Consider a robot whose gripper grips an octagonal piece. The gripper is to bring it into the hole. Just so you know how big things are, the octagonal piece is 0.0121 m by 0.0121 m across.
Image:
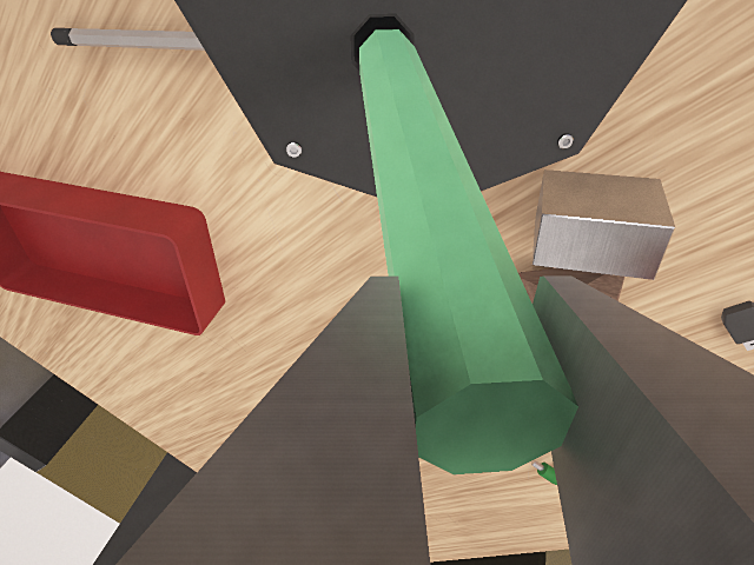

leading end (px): (386, 59)
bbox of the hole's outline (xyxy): [353, 17, 410, 78]
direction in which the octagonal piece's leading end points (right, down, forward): [-0.07, -0.64, 0.76]
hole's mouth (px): (382, 48)
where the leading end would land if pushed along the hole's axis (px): (383, 49)
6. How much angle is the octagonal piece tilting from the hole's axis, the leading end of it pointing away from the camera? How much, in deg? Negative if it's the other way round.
0
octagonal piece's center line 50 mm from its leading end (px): (416, 164)
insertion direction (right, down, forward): [-0.07, -0.64, 0.76]
